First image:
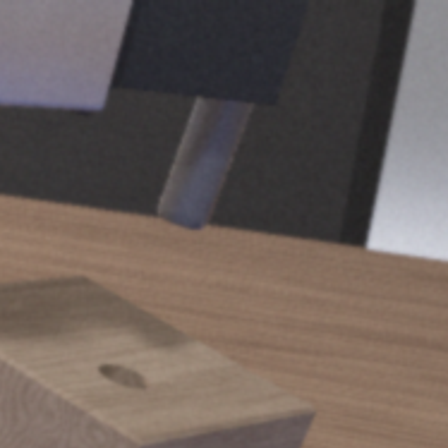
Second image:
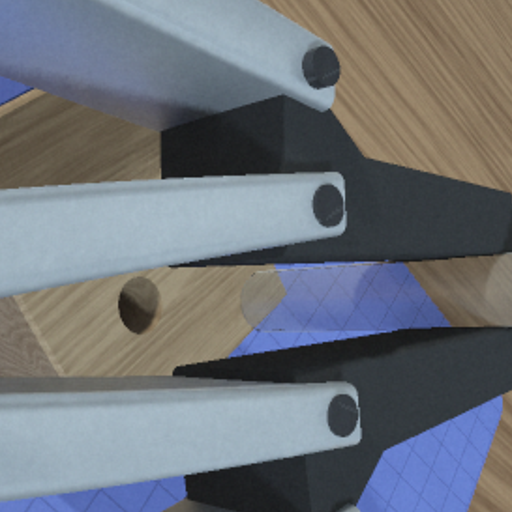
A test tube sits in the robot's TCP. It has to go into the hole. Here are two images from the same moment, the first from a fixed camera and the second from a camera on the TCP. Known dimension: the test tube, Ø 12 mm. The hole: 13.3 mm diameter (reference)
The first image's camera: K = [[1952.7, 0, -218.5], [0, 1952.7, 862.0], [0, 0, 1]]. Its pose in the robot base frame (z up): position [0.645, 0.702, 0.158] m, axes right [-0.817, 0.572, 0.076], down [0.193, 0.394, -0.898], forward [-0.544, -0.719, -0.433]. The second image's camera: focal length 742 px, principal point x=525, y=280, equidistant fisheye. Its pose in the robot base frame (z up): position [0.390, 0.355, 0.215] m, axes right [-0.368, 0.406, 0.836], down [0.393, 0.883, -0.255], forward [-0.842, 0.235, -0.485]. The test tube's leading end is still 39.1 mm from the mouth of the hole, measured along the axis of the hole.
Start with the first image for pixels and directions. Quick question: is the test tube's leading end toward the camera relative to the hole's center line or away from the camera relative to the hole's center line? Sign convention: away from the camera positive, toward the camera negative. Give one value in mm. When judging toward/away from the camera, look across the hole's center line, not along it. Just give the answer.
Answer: -1

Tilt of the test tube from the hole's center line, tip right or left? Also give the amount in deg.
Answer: 0°

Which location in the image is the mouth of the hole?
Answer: x=124, y=376

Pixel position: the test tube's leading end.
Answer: x=181, y=220

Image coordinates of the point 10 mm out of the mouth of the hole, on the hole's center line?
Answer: x=139, y=338

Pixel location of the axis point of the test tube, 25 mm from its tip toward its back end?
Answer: x=221, y=112

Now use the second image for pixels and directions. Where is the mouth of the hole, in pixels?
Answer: x=140, y=305

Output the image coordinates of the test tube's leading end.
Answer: x=259, y=301

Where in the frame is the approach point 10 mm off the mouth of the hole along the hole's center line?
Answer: x=167, y=304

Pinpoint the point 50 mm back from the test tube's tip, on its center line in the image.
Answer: x=489, y=290

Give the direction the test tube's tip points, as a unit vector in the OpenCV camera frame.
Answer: [-0.92, 0.05, 0.38]

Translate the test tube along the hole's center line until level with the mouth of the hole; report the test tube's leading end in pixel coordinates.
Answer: x=139, y=307

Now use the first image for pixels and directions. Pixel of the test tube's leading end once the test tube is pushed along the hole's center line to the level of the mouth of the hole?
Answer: x=123, y=376
